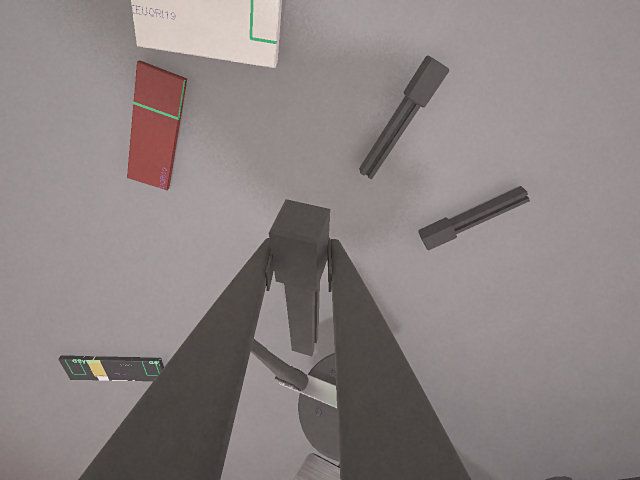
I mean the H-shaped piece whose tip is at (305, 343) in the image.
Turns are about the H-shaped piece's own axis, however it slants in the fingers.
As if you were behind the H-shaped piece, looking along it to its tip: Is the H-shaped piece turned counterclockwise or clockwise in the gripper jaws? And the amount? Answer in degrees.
clockwise, 16°
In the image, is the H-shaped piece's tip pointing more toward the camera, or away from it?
away
